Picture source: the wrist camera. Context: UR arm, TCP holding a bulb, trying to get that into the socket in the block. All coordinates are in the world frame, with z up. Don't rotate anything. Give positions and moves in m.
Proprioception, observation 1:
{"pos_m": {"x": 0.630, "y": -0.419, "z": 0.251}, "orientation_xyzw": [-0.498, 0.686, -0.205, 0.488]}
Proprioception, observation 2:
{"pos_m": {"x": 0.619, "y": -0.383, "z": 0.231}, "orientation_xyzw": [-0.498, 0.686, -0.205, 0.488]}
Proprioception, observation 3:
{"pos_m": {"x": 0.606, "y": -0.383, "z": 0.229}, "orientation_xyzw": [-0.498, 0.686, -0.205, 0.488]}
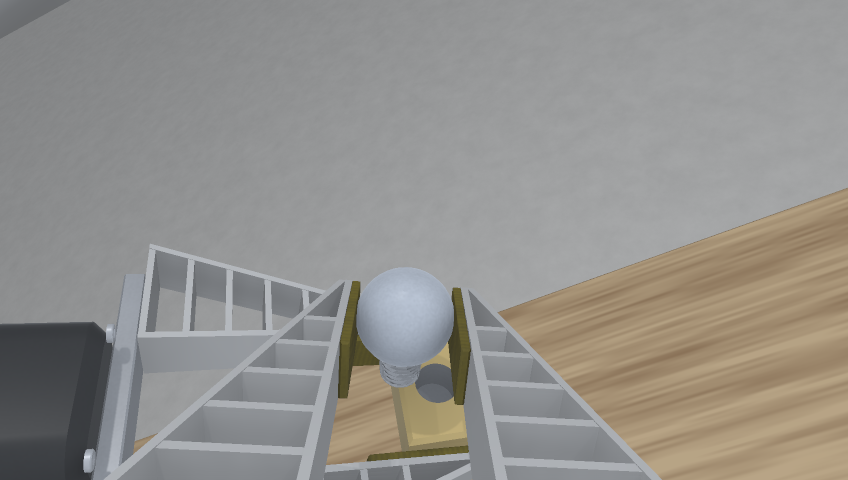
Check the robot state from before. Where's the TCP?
{"x": 0.606, "y": -0.383, "z": 0.229}
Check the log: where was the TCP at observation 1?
{"x": 0.630, "y": -0.419, "z": 0.251}
